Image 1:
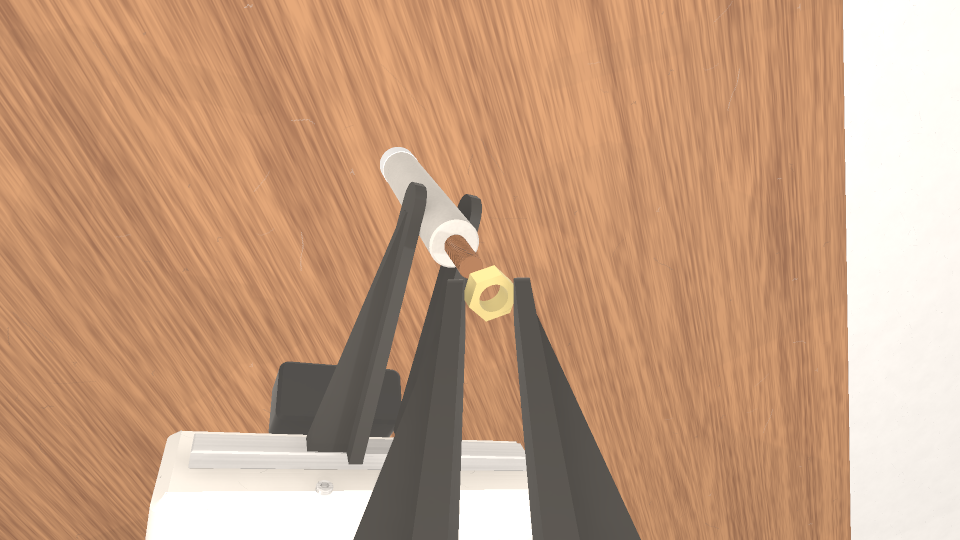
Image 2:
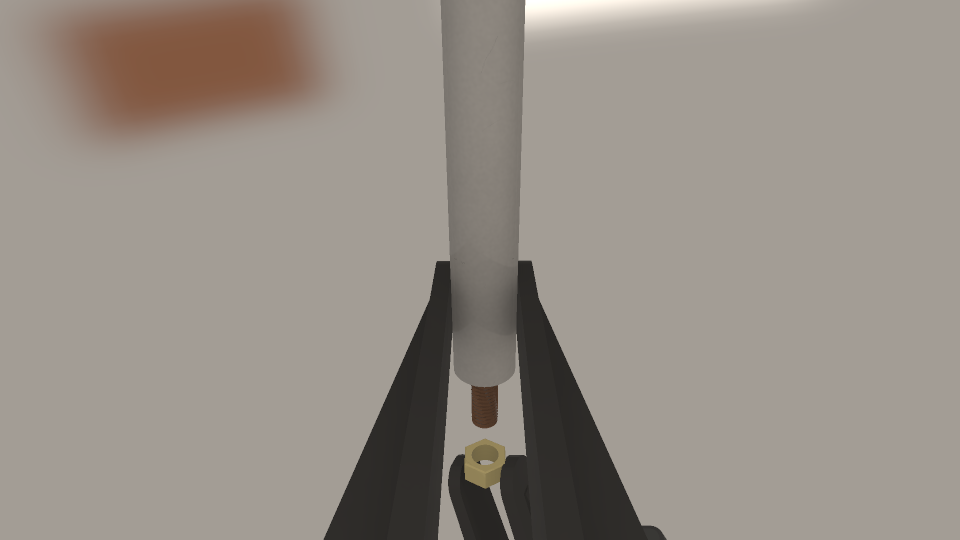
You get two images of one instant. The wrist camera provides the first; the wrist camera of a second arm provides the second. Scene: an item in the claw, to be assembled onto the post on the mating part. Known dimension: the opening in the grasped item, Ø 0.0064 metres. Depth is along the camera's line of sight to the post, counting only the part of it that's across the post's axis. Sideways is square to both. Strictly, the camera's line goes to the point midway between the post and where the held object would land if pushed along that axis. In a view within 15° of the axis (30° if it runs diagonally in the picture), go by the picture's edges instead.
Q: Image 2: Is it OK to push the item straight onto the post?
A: Yes. It's lined up and straight, so push it straight on.
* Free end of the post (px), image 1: (471,267)
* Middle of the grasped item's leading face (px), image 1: (486,287)
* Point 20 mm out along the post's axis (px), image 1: (500,308)
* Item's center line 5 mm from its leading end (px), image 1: (493,298)
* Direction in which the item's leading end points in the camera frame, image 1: [-0.31, -0.42, 0.85]
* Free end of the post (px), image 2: (484,419)
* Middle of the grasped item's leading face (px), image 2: (485,454)
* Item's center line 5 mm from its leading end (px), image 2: (485,469)
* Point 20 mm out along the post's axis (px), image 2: (485,482)
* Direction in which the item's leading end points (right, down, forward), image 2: [0.00, -0.88, -0.47]
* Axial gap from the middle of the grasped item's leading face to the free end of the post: 10.9 mm
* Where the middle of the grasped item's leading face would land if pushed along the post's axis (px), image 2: (485,419)
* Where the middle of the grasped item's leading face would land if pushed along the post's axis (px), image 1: (471,267)
